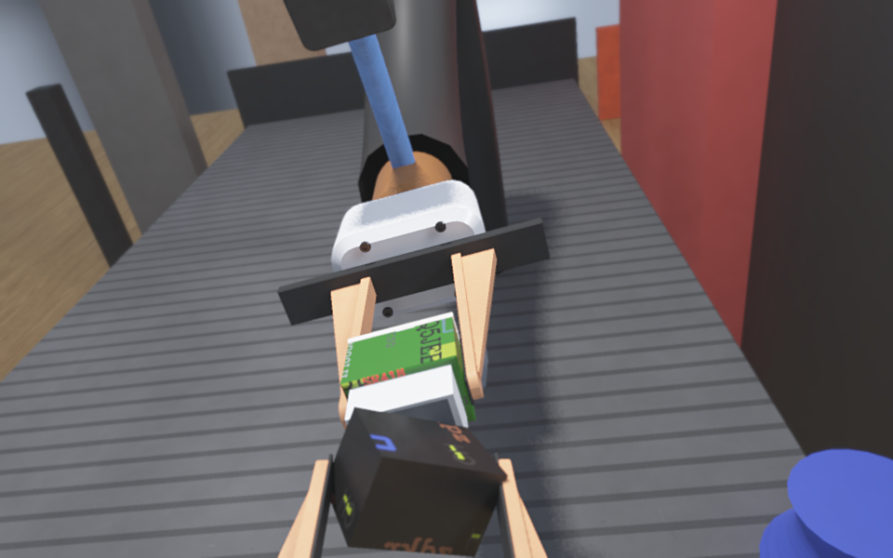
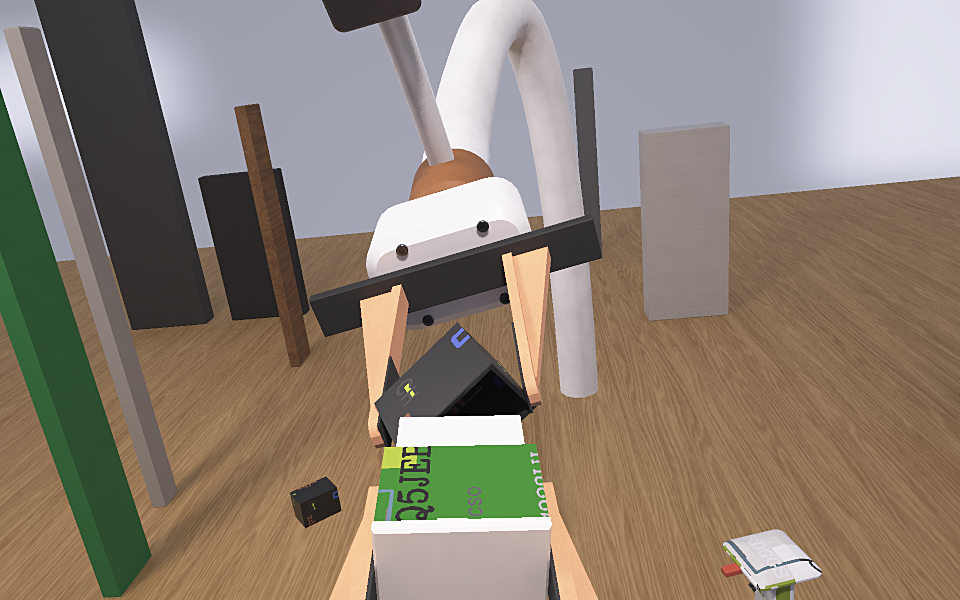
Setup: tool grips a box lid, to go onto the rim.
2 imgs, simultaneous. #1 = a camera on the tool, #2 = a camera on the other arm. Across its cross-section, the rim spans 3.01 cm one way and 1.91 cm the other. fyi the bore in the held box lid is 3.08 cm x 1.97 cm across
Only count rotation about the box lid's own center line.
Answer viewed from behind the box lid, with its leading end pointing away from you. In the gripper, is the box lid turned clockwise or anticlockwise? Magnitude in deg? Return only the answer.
Clockwise, 21°
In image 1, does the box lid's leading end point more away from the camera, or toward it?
Away
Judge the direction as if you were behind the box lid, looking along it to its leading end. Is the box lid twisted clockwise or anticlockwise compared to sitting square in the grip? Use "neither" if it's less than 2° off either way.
Clockwise
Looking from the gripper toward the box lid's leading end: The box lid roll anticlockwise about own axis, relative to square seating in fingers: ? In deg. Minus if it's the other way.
-21
